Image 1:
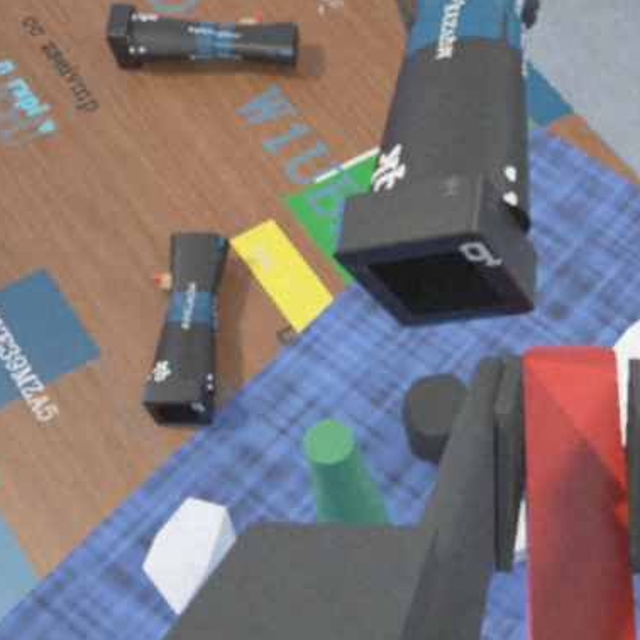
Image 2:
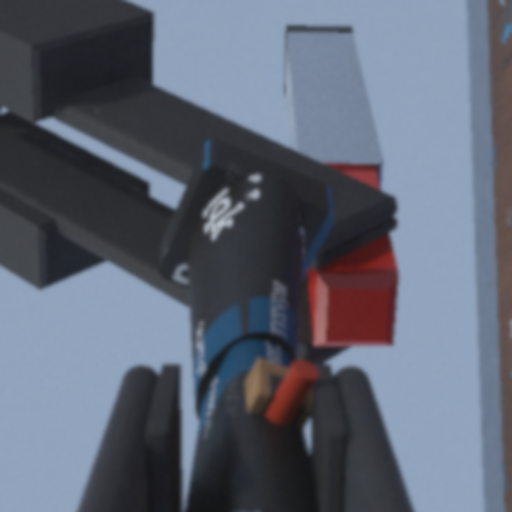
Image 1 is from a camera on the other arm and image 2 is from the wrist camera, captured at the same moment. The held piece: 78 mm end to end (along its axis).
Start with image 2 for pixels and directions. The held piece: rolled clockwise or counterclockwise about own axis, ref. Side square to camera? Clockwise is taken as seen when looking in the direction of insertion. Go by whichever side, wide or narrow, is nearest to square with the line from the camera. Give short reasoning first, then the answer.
Across its leading end, its midline runs from (183, 192) to (305, 240)
Square to the camera, that would run from (178, 216) to (312, 217)
So it's rolled about 24° clockwise
Answer: Clockwise

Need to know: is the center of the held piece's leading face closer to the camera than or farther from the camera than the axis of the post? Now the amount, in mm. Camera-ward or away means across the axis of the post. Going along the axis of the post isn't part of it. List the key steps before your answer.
Image 2: leading end at (245, 216), post at (356, 315)
Image 1: leading end at (437, 285), post at (566, 360)
Let g be the gap along the axis, d the offset away from image 2's camera, and s the offset to the right in image 2
s ≈ -16.4 mm
In image 2 it looks -17.7 mm out along the axis: 0.49 g + 0.87 d + 0.07 s = -17.7
In image 1 it looks 10.7 mm out along the axis: 0.9 g - 0.09 d - 0.44 s = 10.7
Solving: g = 1.9 mm, d = -20.1 mm
Answer: Closer, 20.1 mm

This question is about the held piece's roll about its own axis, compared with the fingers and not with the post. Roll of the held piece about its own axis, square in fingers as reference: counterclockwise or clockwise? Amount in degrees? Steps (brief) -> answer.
Across its leading end, its midline runs from (183, 192) to (305, 240)
Square in the fingers, that would run from (178, 216) to (312, 217)
So it's rolled about 23° clockwise
Answer: Clockwise, 23 degrees

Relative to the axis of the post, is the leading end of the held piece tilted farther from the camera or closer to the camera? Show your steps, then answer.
If it were straight, the held piece would be seen about 24° from end-on
It's seen about 29° from end-on
Its back end leans 29 - 24 = 5° farther from the camera, so its leading end points closer to the camera
Answer: Closer

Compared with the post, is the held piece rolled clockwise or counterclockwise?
Clockwise

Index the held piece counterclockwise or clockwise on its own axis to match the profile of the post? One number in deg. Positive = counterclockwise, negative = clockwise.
23

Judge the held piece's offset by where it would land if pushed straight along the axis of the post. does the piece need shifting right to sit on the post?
yes

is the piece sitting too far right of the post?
no

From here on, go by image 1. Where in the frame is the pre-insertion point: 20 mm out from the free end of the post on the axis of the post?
(561, 247)

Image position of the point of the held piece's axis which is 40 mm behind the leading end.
(464, 52)

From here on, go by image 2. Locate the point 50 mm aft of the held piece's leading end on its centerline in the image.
(245, 420)

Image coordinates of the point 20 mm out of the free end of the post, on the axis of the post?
(366, 379)

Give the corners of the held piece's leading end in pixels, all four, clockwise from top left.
(208, 134), (334, 186), (278, 291), (158, 246)

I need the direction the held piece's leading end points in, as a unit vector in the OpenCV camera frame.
[-0.03, -0.65, 0.76]

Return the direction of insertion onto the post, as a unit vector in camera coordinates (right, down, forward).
[-0.03, -0.57, 0.82]

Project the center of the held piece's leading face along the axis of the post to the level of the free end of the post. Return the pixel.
(245, 211)

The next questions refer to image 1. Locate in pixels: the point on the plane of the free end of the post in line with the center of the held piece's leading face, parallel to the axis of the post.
(437, 298)

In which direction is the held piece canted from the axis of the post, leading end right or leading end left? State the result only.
Left

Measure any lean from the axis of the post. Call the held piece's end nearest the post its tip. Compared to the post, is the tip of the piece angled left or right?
Left.

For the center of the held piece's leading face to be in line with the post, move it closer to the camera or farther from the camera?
Farther

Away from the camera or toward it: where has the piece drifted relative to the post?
Toward it
